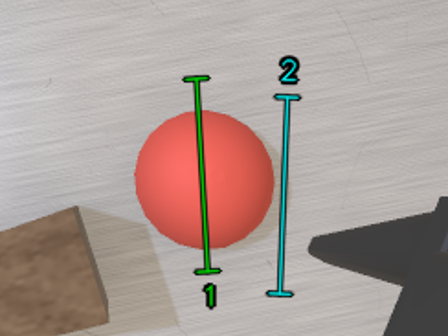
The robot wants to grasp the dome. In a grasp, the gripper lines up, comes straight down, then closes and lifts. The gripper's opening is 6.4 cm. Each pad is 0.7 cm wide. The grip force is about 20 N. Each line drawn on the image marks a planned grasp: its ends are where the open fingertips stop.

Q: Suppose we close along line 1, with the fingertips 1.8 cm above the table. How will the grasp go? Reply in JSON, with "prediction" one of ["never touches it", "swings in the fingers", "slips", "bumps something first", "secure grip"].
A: {"prediction": "slips"}
